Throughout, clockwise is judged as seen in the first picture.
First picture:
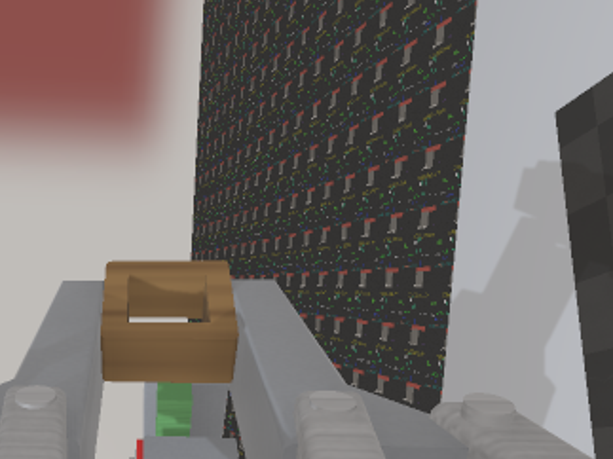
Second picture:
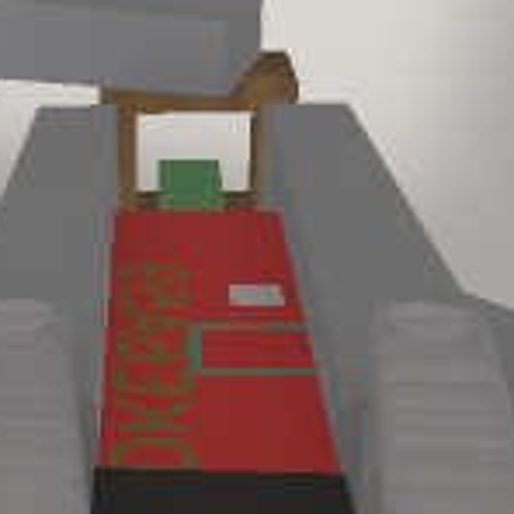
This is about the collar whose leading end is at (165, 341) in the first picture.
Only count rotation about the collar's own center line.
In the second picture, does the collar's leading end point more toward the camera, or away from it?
Toward
